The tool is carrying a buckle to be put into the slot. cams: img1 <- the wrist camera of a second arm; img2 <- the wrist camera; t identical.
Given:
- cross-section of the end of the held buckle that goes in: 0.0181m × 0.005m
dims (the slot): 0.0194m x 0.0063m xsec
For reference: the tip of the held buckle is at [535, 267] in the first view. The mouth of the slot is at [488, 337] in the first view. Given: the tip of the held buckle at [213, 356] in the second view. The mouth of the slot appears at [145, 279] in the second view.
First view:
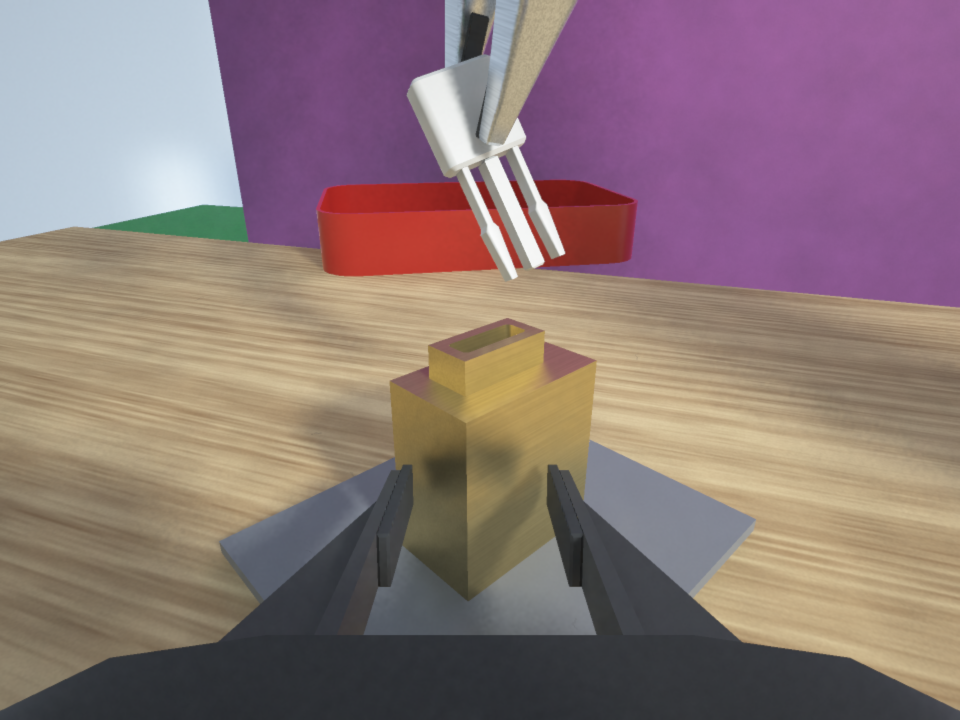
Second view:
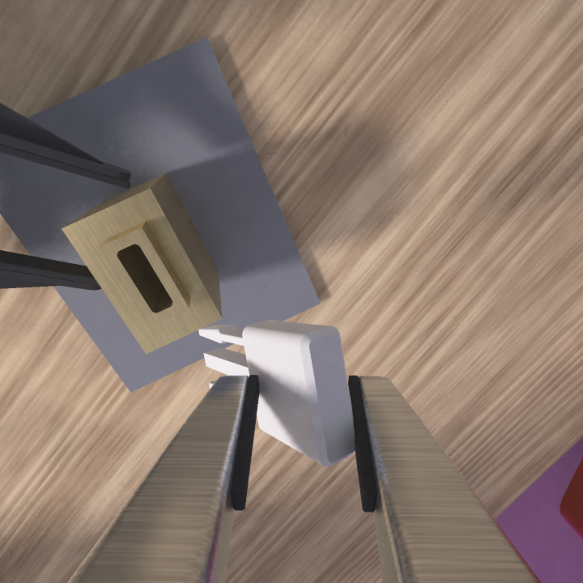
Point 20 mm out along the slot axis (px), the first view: [488, 250]
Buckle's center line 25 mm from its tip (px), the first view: [493, 174]
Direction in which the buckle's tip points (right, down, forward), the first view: [0.43, 0.89, 0.14]
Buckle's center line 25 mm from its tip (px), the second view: [256, 371]
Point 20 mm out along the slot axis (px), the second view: [133, 309]
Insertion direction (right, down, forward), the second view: [-0.19, -0.35, 0.92]
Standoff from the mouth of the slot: 10 mm
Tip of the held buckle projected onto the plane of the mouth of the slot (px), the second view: [212, 338]
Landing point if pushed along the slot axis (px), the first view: [533, 306]
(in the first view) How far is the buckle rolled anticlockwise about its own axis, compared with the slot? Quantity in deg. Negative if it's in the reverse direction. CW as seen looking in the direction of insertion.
-20
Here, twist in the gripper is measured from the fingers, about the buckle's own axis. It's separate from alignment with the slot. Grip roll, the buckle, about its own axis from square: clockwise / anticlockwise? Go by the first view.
Anticlockwise
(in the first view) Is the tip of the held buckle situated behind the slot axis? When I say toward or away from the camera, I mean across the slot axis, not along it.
Yes
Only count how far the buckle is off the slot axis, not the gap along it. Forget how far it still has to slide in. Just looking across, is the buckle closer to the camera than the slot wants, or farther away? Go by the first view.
farther away
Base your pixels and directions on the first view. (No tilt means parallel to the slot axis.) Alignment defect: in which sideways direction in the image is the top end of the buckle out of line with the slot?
Left
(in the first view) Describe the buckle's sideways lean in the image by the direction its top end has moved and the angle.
Left, 26°
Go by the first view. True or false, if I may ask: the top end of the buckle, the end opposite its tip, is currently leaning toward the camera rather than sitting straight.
False
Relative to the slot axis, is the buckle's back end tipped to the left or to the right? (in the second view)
Right
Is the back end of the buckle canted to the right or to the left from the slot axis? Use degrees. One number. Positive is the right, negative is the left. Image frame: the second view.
+17
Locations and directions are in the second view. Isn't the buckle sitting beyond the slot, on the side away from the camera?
Yes
